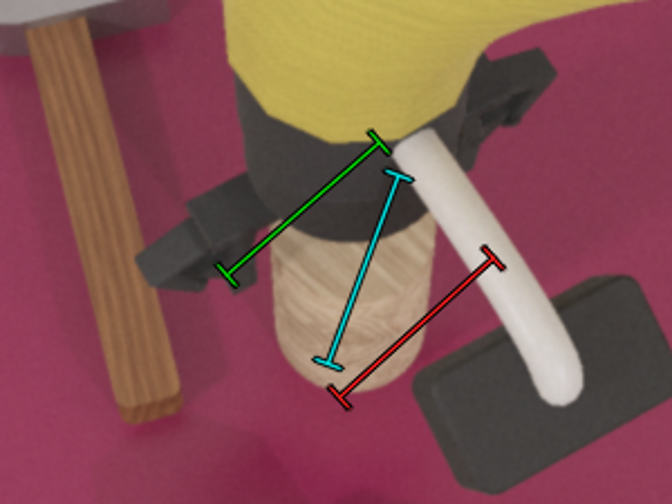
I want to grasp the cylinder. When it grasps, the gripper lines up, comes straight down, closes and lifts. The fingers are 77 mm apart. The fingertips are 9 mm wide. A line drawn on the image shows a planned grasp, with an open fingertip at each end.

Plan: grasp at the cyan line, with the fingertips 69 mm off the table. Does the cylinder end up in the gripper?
Yes
